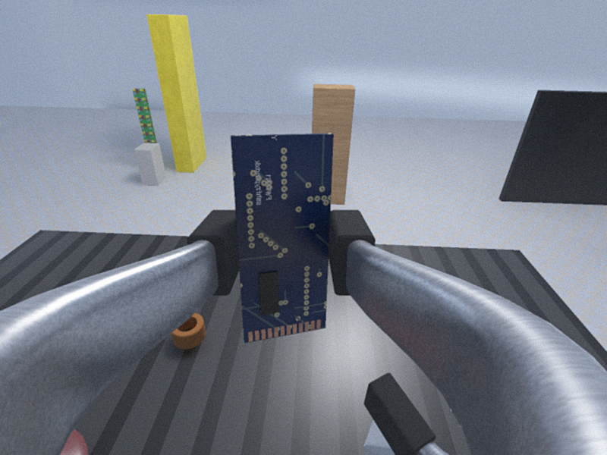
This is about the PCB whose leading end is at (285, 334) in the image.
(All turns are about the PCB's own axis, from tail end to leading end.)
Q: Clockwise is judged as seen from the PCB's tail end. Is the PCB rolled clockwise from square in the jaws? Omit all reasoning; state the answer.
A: No

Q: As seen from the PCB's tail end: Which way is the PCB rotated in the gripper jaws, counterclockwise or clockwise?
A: Counterclockwise

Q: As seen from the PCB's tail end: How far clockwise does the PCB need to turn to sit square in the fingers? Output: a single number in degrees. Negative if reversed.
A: 16
